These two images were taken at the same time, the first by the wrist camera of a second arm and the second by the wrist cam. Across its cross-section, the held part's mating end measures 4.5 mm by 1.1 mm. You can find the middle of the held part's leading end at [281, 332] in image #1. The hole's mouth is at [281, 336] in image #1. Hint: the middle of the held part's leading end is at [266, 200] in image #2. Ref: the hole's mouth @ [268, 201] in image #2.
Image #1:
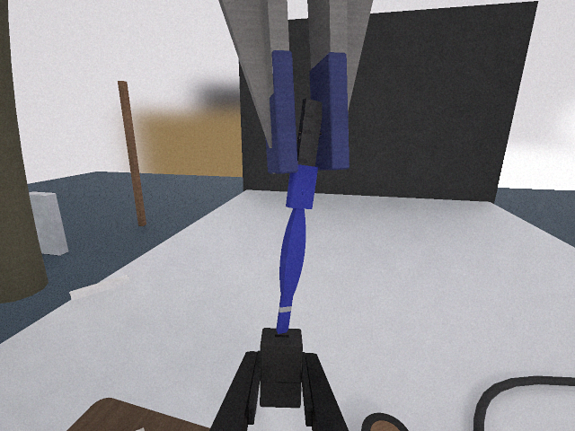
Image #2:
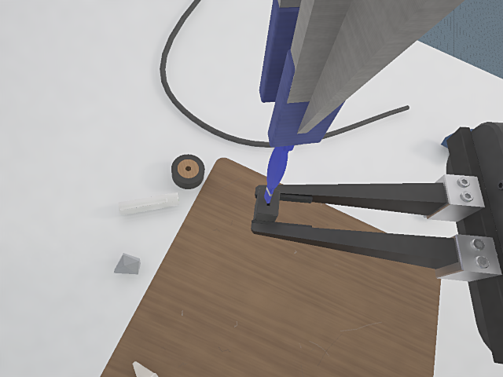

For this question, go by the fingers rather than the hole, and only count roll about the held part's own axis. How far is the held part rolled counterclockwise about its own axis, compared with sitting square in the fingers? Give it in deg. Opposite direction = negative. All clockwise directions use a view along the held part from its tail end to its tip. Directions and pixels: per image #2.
12
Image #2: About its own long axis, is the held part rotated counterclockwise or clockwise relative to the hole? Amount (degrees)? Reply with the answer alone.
28° counterclockwise
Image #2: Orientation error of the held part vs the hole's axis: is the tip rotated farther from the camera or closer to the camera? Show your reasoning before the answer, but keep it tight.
If it were straight, the held part would be seen about 24° from end-on
It's seen about 30° from end-on
Its tail end leans 30 - 24 = 6° farther from the camera, so its tip points closer to the camera
Final answer: closer
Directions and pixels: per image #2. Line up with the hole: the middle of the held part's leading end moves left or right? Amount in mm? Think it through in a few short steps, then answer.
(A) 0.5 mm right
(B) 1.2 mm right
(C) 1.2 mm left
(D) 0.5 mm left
Tip at [266, 200], hole at [268, 201]
Gap along the axis ≈ 0.6 mm
Pushed straight in, it lands at [266, 200]
Its miss has a component of 2.3 px left
Scale that way ≈ 1.98 px/mm
Offset = 2.3 / 1.98 = 1.2 mm
Final answer: B
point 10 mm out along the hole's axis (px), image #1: [282, 309]
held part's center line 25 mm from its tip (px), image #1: [290, 266]
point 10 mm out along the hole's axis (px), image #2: [271, 193]
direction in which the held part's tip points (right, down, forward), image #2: [-0.10, 0.51, 0.85]
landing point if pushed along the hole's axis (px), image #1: [281, 334]
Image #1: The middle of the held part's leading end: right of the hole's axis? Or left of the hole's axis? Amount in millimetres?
0.0 mm
